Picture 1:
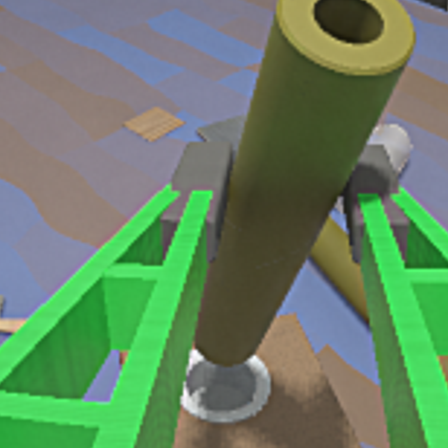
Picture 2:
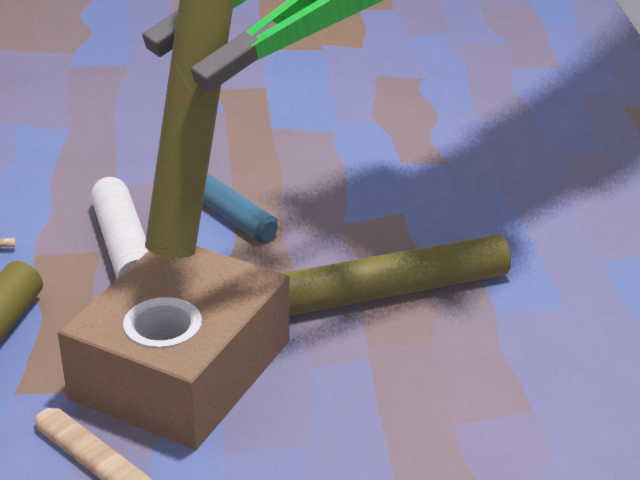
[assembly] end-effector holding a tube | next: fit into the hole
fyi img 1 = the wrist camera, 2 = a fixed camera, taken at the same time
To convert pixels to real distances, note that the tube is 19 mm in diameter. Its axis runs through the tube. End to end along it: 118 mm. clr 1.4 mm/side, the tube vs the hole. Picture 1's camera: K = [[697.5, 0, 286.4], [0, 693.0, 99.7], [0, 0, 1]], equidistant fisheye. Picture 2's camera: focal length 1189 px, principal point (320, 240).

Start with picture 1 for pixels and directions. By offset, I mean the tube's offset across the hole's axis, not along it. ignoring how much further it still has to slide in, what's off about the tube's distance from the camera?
it's too close
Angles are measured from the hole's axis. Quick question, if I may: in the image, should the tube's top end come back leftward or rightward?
It should come back 6° leftward.
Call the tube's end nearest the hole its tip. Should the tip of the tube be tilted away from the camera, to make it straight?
No
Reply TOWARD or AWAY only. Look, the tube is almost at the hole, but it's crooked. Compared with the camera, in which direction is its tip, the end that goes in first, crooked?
AWAY
